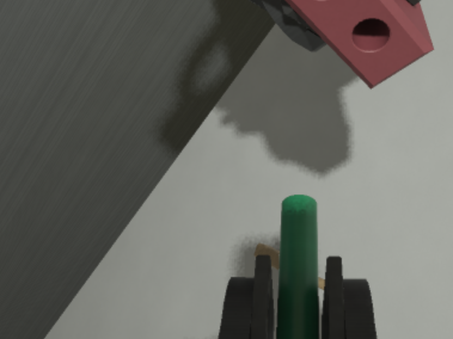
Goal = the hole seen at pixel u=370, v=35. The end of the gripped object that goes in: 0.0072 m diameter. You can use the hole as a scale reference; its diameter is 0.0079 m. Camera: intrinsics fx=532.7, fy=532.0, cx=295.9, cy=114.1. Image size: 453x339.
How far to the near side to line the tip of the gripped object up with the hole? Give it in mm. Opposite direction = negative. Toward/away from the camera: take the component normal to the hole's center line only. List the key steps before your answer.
Leading end at [299, 205], hole at [370, 35]
Gap along the axis ≈ 26.0 mm
Pushed straight in, it lands at [302, 120]
Its miss has a component of 81.4 px to the far side
Scale that way ≈ 3.62 px/mm
Offset = 81.4 / 3.62 = 22.5 mm
Answer: 22.5
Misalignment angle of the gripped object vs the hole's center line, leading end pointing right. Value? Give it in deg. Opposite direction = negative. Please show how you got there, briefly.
Leading end at [299, 205]
20 mm back along its center line: [298, 300]
If it were straight, that would be at [296, 294]
The difference has a component of 0.8 px right
At about 5.78 px/mm, that's 0.8 / 5.78 = 0.1 mm
Its tail end leans asin(0.1 / 20) = 0° that way
Answer: 0
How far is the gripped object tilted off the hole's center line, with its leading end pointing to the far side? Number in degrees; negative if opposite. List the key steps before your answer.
Leading end at [299, 205]
20 mm back along its center line: [298, 300]
If it were straight, that would be at [296, 294]
The difference has a component of 6.5 px to the far side
At about 3.22 px/mm, that's 6.5 / 3.22 = 2.0 mm
Its tail end leans asin(2.0 / 20) = 6° that way, so its leading end points to the near side
Answer: -6
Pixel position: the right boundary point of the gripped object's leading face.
[317, 204]
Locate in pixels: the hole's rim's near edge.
[371, 19]
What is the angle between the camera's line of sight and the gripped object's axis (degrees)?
55°
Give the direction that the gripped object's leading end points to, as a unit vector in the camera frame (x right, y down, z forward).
[0.01, -0.71, 0.70]
